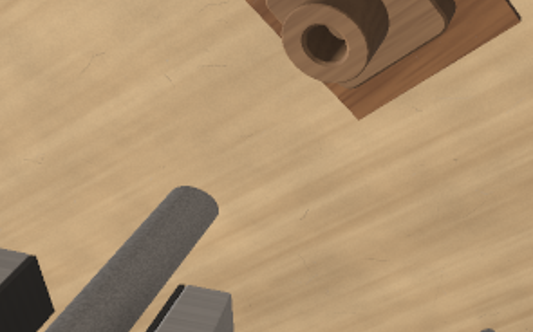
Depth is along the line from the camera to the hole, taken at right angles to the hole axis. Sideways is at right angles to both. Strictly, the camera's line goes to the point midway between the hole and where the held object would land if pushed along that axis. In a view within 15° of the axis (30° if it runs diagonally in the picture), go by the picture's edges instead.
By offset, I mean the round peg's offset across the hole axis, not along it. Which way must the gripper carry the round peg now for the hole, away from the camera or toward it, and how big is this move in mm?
Toward the camera, 1 mm.

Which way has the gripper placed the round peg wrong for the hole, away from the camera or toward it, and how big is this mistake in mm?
Away from the camera, 1 mm.

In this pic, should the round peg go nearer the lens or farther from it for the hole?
Nearer
